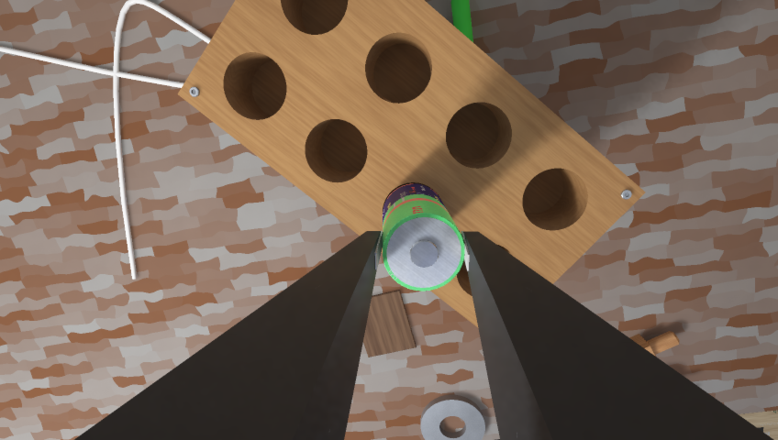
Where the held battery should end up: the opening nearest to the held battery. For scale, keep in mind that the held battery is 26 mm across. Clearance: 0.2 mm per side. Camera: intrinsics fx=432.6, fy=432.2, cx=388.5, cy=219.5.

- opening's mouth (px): [413, 213]
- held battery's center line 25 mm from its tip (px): [417, 230]
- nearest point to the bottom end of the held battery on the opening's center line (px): [413, 213]
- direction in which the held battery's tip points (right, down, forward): [-0.01, -0.26, 0.96]
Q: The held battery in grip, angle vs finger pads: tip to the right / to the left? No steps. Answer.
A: left
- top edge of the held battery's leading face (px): [413, 183]
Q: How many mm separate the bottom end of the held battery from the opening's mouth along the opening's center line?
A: Can't tell exactly when looking along the axis: roughly 0 to 9 mm. A look from the side would help.
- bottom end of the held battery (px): [413, 213]
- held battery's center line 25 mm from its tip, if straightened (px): [412, 230]
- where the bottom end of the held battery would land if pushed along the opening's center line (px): [413, 213]
